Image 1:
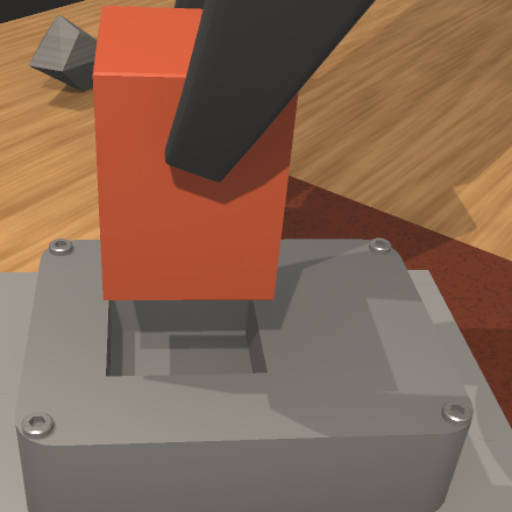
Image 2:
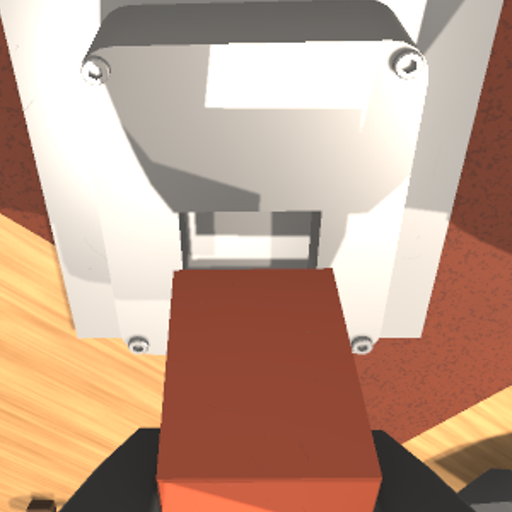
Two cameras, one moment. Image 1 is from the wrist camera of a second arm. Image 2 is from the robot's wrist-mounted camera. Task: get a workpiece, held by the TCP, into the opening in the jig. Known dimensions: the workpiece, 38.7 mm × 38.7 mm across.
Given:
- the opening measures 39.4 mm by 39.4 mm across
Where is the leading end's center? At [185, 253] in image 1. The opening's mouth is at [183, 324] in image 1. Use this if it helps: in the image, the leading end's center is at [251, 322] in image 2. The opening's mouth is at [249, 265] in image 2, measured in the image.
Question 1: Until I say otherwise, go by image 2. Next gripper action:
It's lined up and straight, so slide it straight in.
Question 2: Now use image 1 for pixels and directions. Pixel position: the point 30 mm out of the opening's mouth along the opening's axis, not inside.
[186, 226]
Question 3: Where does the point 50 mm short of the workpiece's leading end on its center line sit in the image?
[192, 54]
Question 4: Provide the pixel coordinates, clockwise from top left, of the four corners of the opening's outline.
[109, 281], [248, 280], [267, 372], [105, 376]
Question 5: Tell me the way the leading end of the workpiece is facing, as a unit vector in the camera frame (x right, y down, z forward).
[-0.06, 0.79, 0.61]
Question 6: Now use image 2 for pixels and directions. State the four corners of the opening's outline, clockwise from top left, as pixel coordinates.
[178, 212], [321, 210], [312, 311], [186, 312]
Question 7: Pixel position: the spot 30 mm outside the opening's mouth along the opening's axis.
[252, 345]
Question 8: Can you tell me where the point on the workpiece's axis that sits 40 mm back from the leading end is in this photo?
[261, 468]
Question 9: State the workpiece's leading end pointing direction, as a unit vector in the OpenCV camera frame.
[0.00, -0.57, 0.82]
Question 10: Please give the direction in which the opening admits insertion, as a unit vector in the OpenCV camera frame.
[0.03, -0.57, 0.82]
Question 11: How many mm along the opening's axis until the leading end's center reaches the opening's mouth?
22.3 mm
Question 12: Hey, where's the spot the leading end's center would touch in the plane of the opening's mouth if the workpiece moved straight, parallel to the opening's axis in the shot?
[249, 265]
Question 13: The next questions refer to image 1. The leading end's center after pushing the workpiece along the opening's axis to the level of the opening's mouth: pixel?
[183, 324]
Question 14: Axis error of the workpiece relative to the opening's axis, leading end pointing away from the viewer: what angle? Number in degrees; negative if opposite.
1
